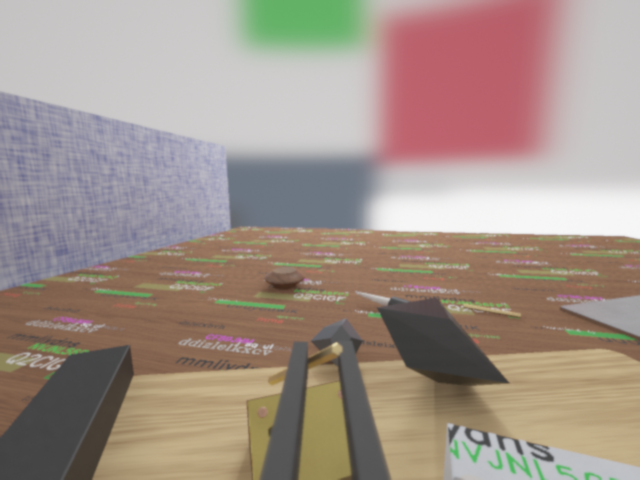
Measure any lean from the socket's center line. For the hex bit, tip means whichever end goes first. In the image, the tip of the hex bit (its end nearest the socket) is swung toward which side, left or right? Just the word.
left
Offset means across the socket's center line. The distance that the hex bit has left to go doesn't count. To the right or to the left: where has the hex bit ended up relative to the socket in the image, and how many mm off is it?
To the left, 3 mm
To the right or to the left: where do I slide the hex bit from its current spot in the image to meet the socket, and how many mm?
To the right, 3 mm
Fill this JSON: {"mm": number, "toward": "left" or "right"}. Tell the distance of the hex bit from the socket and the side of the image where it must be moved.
{"mm": 3, "toward": "right"}
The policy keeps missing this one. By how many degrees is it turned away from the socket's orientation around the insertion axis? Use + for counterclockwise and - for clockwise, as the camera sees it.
-11°
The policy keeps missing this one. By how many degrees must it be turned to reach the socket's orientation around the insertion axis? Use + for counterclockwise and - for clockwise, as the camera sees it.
11°
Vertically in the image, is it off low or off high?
High
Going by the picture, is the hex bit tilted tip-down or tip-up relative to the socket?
tip-down
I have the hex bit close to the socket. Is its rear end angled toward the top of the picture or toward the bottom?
Top
